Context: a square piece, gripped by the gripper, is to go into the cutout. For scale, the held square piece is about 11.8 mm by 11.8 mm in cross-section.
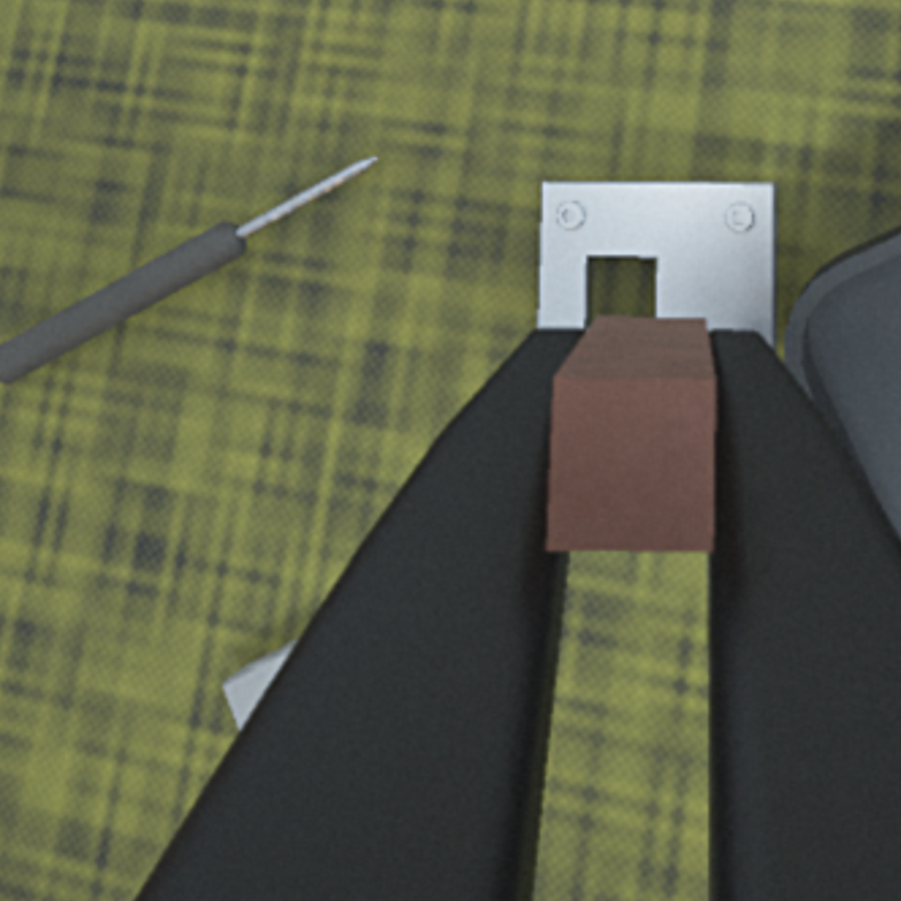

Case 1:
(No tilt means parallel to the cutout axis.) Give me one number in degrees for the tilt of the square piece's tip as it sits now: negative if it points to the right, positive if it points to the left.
+10.2°
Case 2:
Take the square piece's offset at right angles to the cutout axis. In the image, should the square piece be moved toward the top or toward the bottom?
Top
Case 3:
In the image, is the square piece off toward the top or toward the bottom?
Bottom
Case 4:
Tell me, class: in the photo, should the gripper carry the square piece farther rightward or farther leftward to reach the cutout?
It should carry it farther leftward.
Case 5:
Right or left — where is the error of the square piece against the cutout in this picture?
Right
